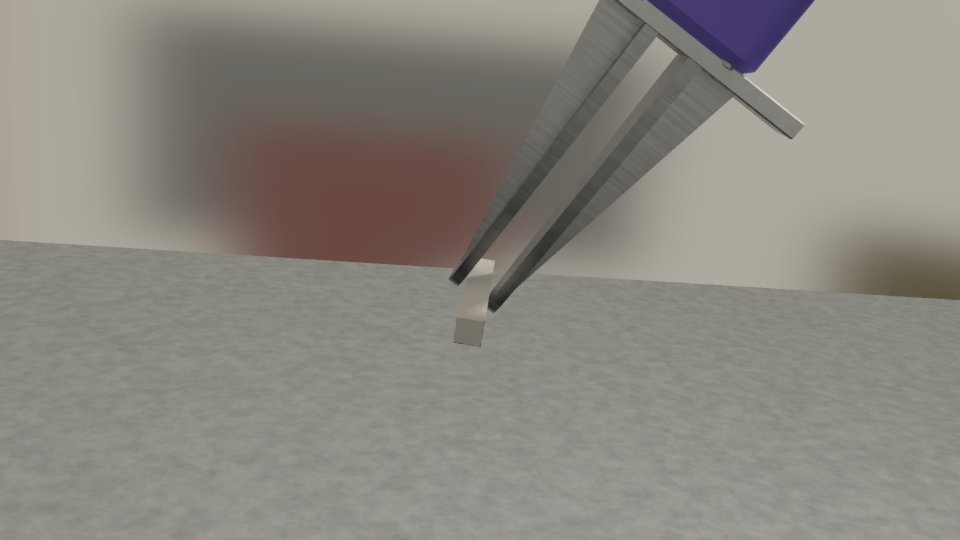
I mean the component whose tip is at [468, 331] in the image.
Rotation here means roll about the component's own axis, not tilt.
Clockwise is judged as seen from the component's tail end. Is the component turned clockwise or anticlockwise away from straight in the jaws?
clockwise
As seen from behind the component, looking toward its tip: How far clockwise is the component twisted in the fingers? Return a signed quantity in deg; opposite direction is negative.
28
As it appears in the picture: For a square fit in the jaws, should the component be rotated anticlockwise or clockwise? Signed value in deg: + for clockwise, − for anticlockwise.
28
